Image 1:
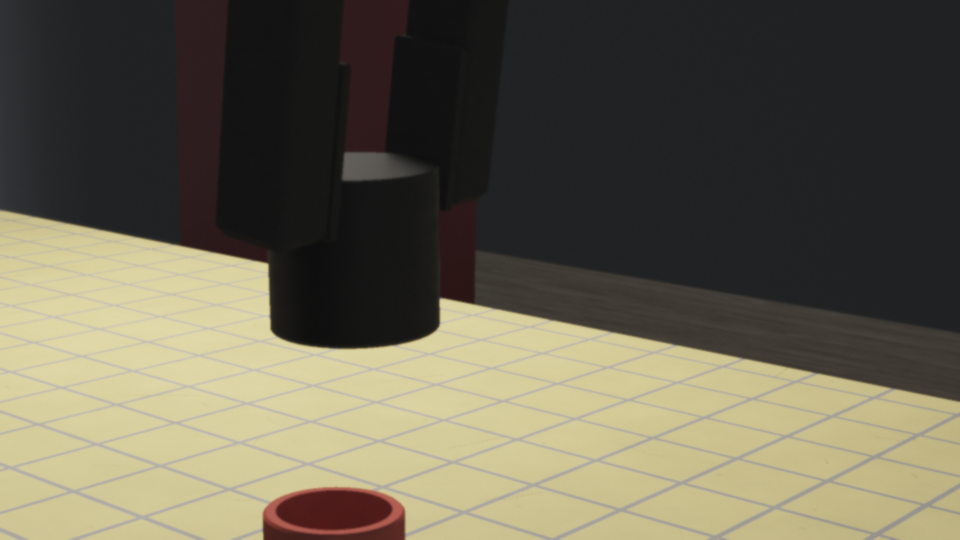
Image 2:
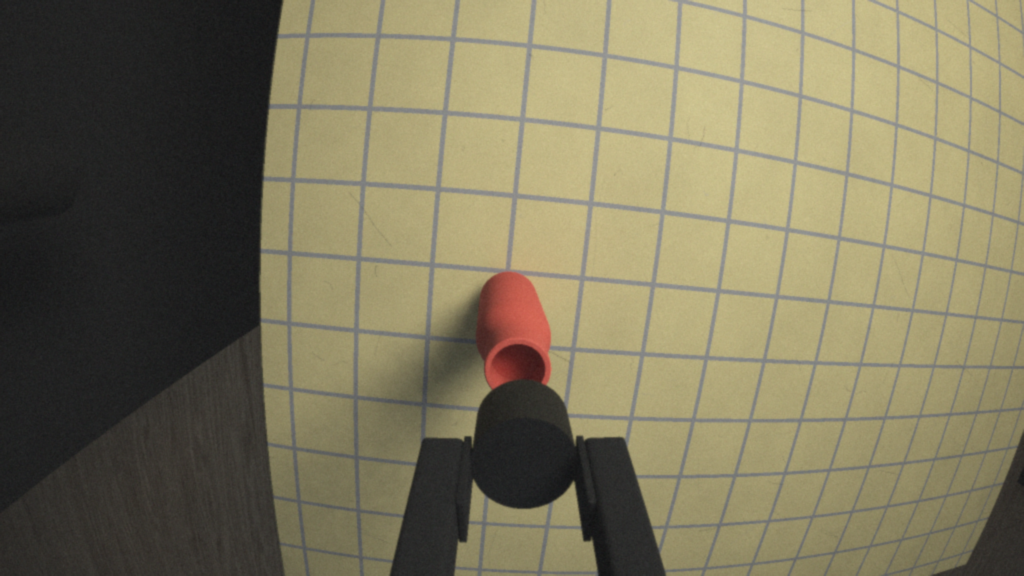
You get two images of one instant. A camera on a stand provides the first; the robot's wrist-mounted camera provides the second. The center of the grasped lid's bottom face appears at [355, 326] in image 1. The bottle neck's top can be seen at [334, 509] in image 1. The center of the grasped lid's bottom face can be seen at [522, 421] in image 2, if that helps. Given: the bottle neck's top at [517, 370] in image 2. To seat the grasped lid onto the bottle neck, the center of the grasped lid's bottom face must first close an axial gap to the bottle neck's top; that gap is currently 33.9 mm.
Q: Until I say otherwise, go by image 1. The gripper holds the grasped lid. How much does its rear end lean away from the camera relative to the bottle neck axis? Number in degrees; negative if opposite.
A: -1.6
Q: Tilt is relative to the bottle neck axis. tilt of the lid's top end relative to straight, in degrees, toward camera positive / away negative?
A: +1.6°
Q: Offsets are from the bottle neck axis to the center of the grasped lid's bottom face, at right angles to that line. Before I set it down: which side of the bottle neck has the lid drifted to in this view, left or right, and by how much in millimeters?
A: Right, 3.7 millimeters
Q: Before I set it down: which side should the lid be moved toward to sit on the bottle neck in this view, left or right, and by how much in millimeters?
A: Left, 3.7 millimeters
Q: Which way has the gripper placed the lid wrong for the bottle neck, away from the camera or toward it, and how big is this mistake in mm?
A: Toward the camera, 3.2 mm.
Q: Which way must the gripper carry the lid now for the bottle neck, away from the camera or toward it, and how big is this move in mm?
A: Away from the camera, 3.2 mm.
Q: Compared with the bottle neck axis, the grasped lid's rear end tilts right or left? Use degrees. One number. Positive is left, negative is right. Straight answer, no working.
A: 1.3
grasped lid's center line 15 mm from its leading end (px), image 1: [353, 240]
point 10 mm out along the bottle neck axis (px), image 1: [334, 455]
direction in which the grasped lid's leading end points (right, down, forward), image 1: [0.00, 0.97, 0.23]
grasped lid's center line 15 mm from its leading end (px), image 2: [523, 443]
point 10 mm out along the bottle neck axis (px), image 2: [519, 379]
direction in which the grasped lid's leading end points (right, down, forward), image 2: [0.00, -0.20, 0.98]
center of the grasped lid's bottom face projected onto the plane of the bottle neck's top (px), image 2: [517, 382]
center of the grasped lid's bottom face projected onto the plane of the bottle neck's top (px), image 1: [355, 515]
